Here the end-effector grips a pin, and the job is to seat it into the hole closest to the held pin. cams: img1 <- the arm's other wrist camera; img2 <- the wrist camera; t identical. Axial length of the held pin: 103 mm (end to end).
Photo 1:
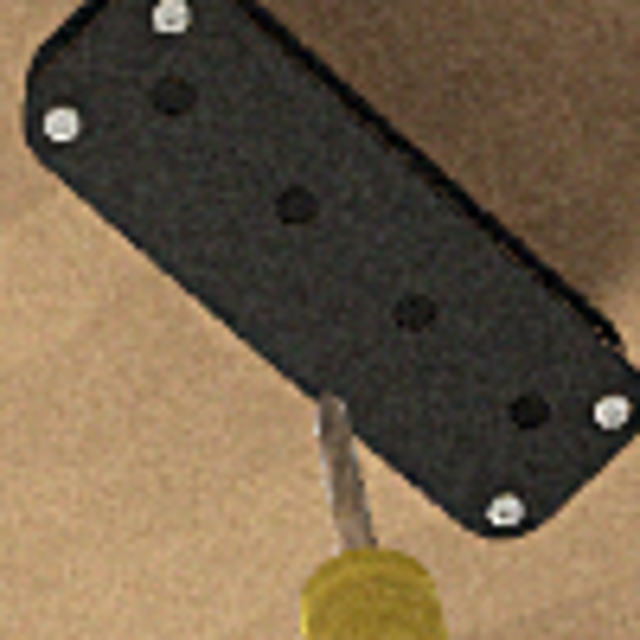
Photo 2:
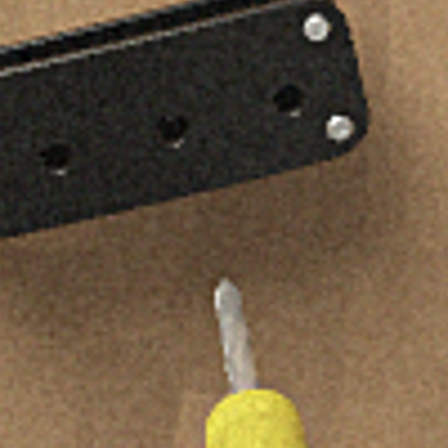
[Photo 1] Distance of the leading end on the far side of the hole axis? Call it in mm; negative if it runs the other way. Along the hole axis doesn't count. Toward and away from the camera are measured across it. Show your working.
Photo 1: leading end at [325, 393], hole at [297, 206]
Photo 2: leading end at [224, 280], hole at [172, 130]
Let g be the gap along the axis, d the offset away from photo 1's camera, and s the offset to the right in photo 1
s ≈ -1.1 mm
In photo 1 it looks 17.3 mm out along the axis: 0.33 g + 0.94 d + 0.01 s = 17.3
In photo 2 it looks 20.6 mm out along the axis: 0.32 g - 0.46 d + 0.83 s = 20.6
Solving: g = 62.3 mm, d = -3.4 mm
Final answer: -3.4
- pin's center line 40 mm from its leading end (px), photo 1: [367, 600]
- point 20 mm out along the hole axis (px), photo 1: [310, 266]
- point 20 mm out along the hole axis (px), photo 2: [178, 171]
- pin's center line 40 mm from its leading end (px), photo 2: [252, 426]
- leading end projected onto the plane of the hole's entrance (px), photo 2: [194, 131]
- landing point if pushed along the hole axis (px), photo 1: [282, 181]
